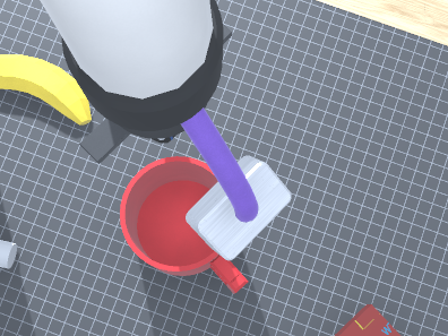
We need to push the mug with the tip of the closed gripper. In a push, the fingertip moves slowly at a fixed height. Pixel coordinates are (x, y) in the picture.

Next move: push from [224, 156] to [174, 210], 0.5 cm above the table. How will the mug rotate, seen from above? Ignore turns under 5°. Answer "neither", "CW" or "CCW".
CCW
